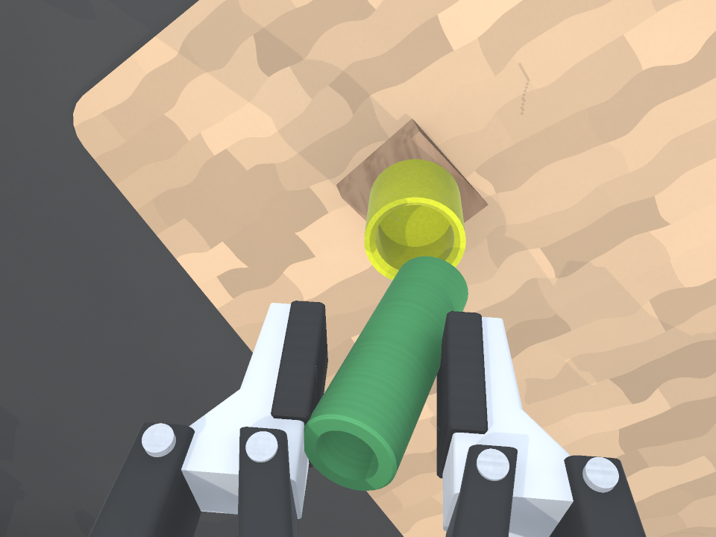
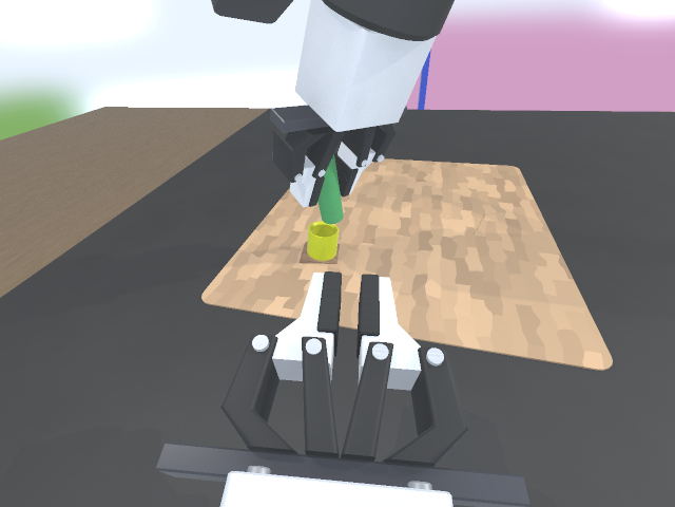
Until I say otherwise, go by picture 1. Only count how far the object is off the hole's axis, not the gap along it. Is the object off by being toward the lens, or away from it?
Away from the lens, 4.5 mm.
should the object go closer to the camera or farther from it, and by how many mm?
closer to the camera, 4.5 mm
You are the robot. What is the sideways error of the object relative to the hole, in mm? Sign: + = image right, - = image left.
+3.4 mm
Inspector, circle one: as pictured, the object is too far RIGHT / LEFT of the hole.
Right
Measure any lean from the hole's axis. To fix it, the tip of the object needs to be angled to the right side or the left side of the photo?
It needs to be angled to the left side.
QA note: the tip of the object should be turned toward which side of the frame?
Left
